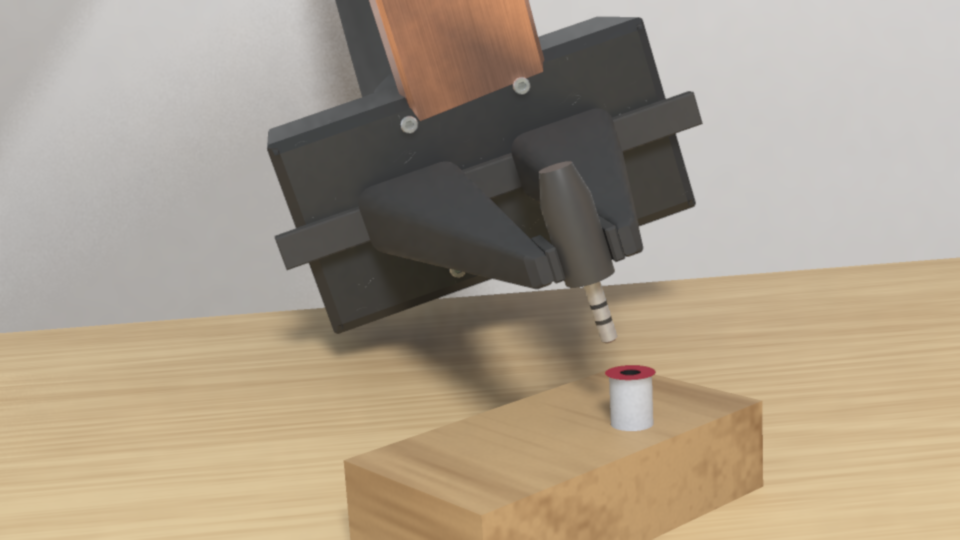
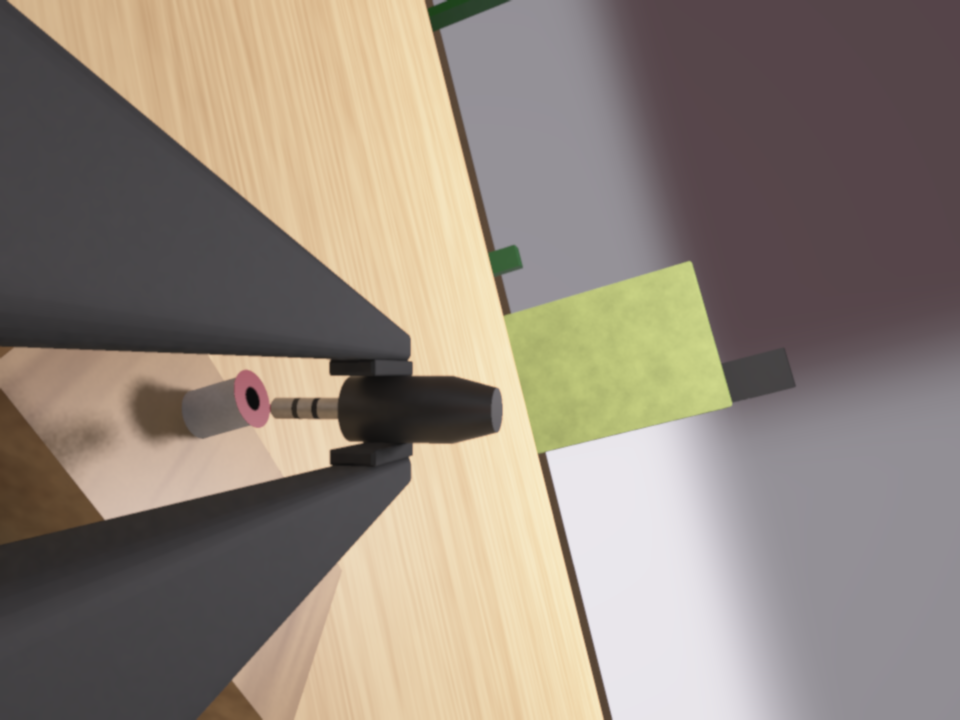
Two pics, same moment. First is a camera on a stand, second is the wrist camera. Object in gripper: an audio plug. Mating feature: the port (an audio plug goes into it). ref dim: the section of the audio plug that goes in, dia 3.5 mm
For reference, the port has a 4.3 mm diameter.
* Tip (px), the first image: (610, 340)
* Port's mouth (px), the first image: (630, 372)
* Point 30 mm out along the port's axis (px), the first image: (625, 227)
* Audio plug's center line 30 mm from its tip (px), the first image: (566, 203)
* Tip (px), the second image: (273, 408)
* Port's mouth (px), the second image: (252, 398)
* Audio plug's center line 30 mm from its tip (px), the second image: (448, 409)
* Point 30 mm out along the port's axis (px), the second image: (412, 351)
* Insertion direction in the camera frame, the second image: [-0.93, 0.26, 0.25]
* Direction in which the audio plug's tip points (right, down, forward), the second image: [-0.96, 0.01, 0.27]
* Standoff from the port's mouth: 5.9 mm
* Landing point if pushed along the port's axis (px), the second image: (243, 416)
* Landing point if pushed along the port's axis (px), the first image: (611, 368)

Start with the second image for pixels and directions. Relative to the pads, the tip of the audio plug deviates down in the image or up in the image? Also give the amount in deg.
0°

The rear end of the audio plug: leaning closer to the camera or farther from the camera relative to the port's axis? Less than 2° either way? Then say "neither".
Closer

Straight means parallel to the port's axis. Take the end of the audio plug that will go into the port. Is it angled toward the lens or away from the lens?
Away from the lens

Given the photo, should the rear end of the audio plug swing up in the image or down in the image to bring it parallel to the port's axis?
Up

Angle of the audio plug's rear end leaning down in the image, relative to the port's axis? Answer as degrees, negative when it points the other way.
15

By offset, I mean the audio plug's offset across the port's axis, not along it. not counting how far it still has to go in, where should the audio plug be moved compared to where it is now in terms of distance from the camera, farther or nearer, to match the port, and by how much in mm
farther, 4.4 mm

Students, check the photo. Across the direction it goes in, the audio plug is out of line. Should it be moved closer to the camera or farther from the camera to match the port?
Farther
